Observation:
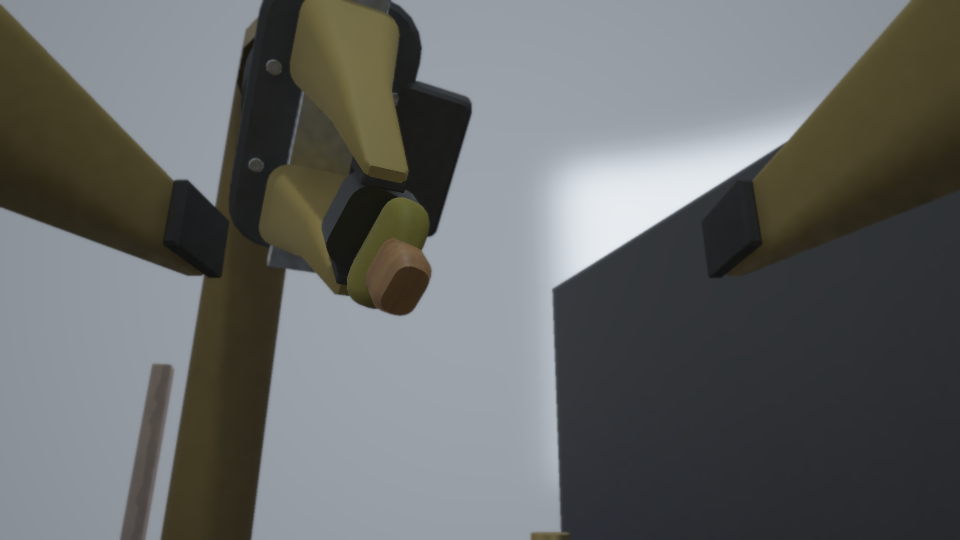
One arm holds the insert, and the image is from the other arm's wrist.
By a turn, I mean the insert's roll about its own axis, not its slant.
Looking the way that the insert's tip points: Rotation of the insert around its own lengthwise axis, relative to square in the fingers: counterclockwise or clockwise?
Counterclockwise
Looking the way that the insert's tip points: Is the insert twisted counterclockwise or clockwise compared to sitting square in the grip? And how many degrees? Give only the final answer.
14° counterclockwise
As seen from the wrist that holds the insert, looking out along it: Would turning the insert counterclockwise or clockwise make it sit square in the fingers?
Clockwise
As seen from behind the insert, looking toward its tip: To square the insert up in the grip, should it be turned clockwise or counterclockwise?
Clockwise
